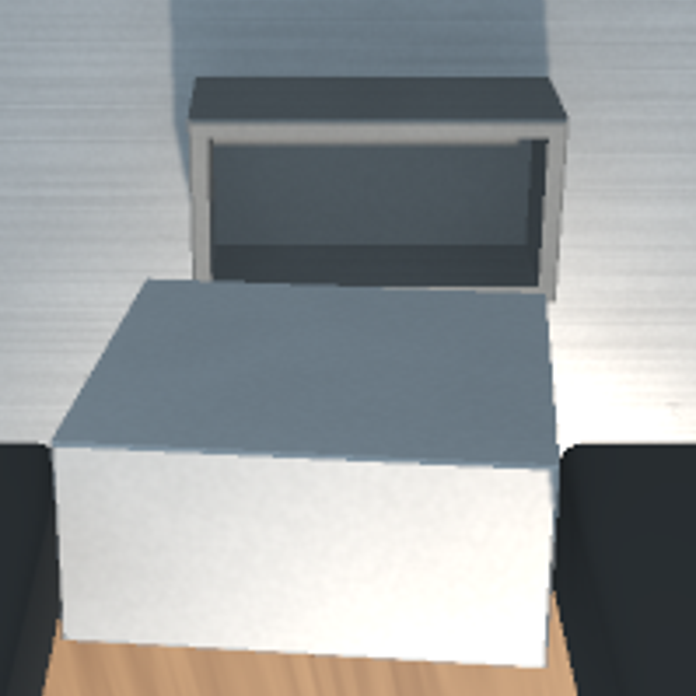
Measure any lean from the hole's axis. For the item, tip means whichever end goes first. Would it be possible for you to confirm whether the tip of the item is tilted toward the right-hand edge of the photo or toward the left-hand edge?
It is tilted toward the right-hand edge.
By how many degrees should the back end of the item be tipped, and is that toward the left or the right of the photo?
6°, toward the right.
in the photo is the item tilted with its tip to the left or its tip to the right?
right
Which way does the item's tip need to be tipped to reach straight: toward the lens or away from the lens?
Toward the lens, by 5°.
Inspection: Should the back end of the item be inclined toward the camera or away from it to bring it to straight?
The back end should be inclined 5° away from the camera.
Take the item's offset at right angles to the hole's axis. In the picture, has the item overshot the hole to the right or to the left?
It has overshot to the left.
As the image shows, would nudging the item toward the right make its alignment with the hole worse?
No
